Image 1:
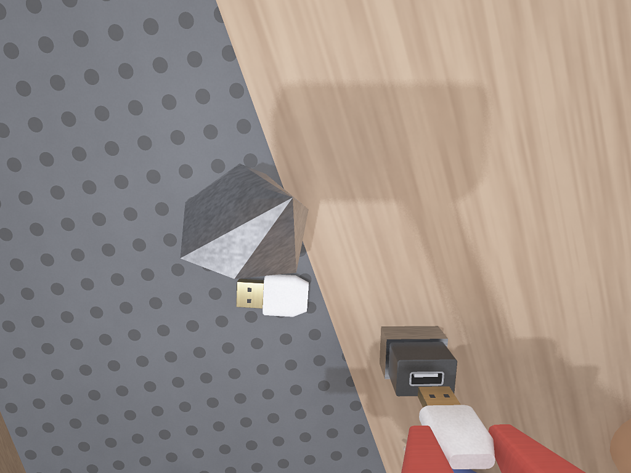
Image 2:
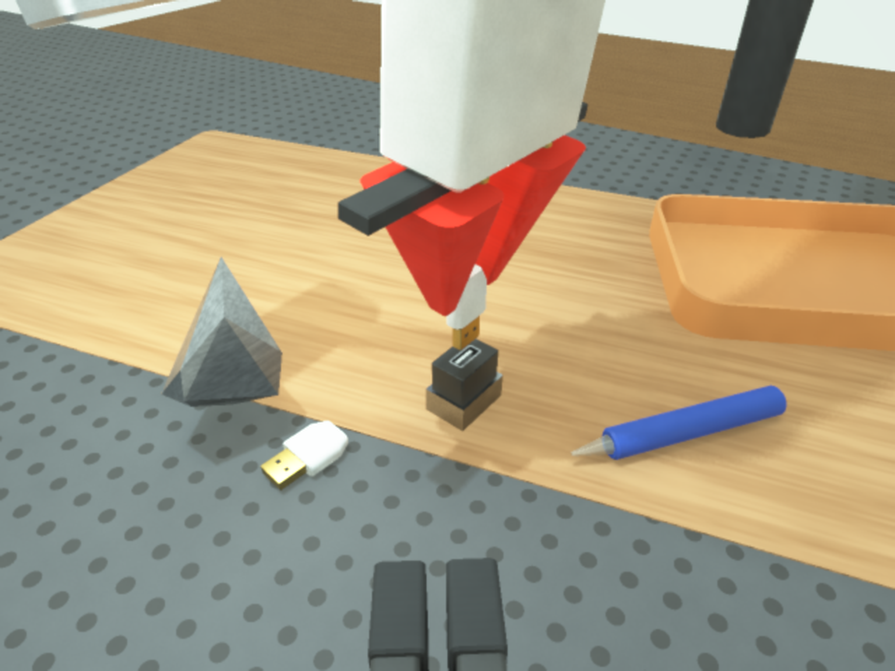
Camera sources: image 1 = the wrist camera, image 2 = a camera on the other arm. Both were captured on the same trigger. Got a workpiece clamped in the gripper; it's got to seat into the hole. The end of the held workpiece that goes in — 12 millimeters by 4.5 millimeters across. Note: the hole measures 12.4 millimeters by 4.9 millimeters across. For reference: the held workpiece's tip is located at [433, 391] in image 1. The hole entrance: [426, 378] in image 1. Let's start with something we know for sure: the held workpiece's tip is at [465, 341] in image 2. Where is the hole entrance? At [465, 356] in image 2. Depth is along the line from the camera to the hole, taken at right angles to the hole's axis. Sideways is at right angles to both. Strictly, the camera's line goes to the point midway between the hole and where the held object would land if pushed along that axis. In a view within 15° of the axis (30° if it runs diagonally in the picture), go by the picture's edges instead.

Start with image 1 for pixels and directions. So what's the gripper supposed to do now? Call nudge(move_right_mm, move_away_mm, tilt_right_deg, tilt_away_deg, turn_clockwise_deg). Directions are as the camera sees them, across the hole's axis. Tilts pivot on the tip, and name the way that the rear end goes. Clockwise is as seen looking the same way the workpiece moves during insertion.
nudge(0.0, 0.0, 0, 1, 0)

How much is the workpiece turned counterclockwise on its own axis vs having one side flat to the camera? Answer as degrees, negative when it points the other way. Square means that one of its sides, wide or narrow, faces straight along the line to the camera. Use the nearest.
-29
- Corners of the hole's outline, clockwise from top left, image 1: [411, 373], [442, 373], [441, 383], [411, 384]
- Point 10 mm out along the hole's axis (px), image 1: [435, 395]
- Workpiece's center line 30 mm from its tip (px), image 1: [469, 457]
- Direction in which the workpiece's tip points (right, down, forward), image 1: [-0.02, -0.20, 0.98]
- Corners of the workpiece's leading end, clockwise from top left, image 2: [451, 346], [470, 331], [479, 336], [460, 351]
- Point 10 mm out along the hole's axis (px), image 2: [466, 336]
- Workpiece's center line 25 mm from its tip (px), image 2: [466, 288]
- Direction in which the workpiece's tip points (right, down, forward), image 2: [0.00, 0.79, 0.62]
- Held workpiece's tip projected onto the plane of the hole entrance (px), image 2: [465, 356]
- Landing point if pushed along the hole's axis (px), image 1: [426, 378]
